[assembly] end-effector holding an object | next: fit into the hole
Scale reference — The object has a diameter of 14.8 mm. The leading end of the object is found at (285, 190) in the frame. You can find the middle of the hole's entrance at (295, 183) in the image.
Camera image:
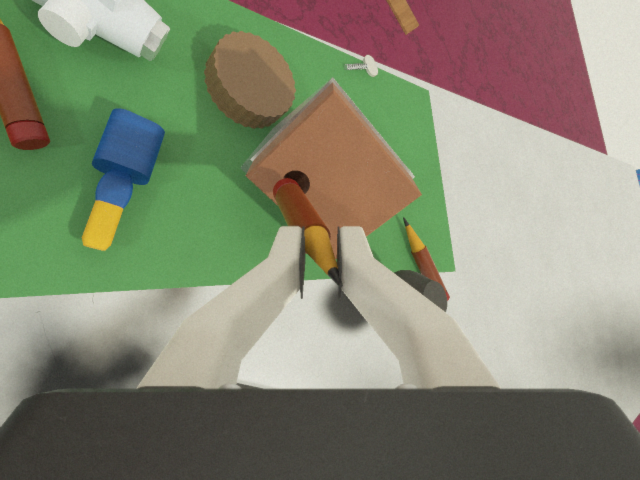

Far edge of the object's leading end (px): (283, 201)
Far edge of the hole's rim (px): (293, 196)
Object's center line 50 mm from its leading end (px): (310, 233)
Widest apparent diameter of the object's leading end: 23 px
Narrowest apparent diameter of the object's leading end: 21 px
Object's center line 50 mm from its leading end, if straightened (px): (275, 236)
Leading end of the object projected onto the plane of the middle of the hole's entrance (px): (287, 183)

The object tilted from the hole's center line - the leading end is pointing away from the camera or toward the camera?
Away

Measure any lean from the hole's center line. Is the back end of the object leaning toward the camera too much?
Yes

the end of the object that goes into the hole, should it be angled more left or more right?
right

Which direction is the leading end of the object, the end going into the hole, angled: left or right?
left

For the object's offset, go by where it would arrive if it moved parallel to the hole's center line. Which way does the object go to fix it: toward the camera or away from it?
Toward the camera, 1.2 mm.

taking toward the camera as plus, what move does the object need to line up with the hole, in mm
+1.2 mm
